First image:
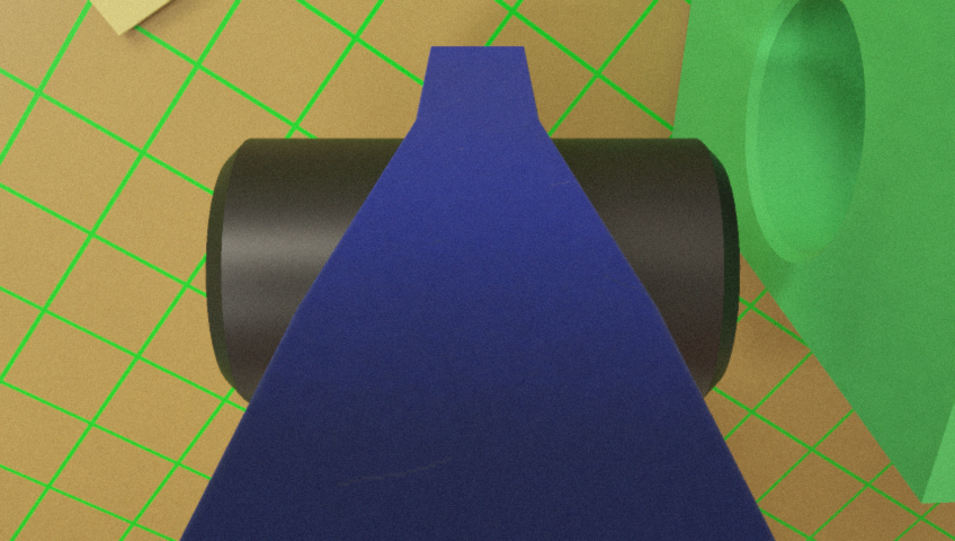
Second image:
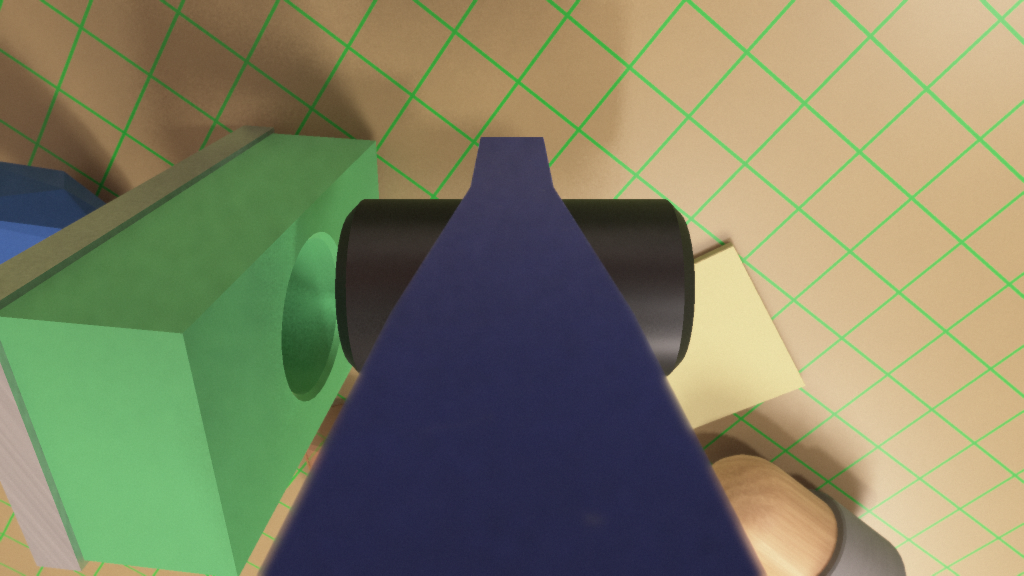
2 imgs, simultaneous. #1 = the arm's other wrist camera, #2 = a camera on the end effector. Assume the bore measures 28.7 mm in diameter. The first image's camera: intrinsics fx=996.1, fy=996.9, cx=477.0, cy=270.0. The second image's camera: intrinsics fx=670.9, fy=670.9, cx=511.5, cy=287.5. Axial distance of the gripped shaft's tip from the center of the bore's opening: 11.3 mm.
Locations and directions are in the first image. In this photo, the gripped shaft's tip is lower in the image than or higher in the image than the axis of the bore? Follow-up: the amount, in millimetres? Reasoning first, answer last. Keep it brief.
Tip at (710,270), bore at (797,124)
Gap along the axis ≈ 11.3 mm
Pushed straight in, it lands at (811,269)
Its miss has a component of 144.6 px toward the bottom of the picture
Scale that way ≈ 9.15 px/mm
Offset = 144.6 / 9.15 = 15.8 mm
Answer: 15.8 mm lower
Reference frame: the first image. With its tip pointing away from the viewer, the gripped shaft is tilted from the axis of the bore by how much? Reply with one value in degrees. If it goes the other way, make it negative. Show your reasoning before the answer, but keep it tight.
If it were straight, the gripped shaft would be seen about 71° from end-on
It's seen about 77° from end-on
Its rear end leans 77 - 71 = 6° away from the viewer, so its tip points toward the viewer
Answer: -6
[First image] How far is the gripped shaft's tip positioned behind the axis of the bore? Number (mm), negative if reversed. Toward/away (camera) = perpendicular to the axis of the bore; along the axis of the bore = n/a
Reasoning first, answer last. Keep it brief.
The first image: tip at (710,270), bore at (797,124)
The second image: tip at (355,288), bore at (316,316)
Let g be the gap along the axis, d the offset away from the first image's camera, and s the offset downward in the first image
s ≈ 15.8 mm
In the first image it looks 8.1 mm out along the axis: 0.91 g + 0.4 d - 0.03 s = 8.1
In the second image it looks -5.0 mm across the axis (down is positive): -0.83 d - 0.55 s = -5.0
Solving: g = 11.4 mm, d = -4.4 mm
Answer: -4.4
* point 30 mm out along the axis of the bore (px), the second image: (479,330)
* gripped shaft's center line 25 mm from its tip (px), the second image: (512,288)
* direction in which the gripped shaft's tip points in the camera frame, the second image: [-1.00, 0.00, 0.00]
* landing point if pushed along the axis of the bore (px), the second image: (285,282)
